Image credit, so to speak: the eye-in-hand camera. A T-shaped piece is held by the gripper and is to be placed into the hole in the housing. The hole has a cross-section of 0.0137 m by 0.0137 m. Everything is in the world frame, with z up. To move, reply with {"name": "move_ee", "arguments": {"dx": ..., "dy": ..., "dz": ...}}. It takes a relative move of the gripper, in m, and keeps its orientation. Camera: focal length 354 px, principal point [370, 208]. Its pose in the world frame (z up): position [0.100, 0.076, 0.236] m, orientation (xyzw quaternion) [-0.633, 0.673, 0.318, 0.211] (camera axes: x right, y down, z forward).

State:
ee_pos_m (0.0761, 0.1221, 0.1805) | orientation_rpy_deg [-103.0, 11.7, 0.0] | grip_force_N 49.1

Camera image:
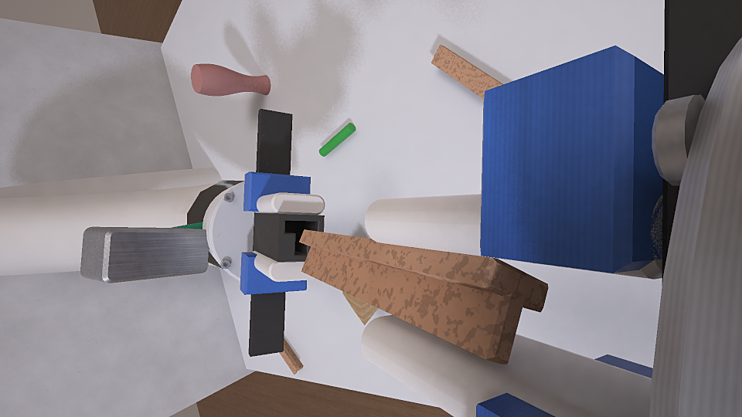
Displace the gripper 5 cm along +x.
{"name": "move_ee", "arguments": {"dx": 0.0500, "dy": 0.0000, "dz": 0.0000}}
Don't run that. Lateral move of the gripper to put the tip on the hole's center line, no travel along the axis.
{"name": "move_ee", "arguments": {"dx": 0.0031, "dy": -0.0012, "dz": -0.0046}}
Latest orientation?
[-103.0, 11.7, 0.0]
